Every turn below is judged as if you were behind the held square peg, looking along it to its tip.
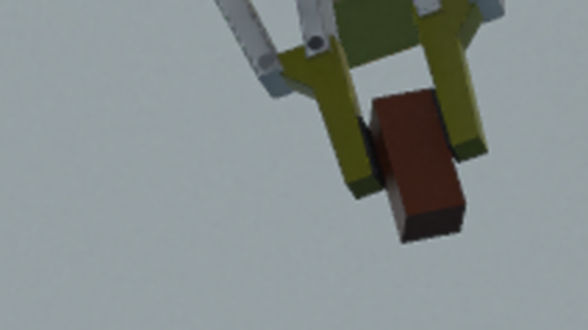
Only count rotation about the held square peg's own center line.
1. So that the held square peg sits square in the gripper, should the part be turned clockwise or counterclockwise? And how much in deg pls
Clockwise, 20°
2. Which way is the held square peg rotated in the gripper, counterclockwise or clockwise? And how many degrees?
Counterclockwise, 20°
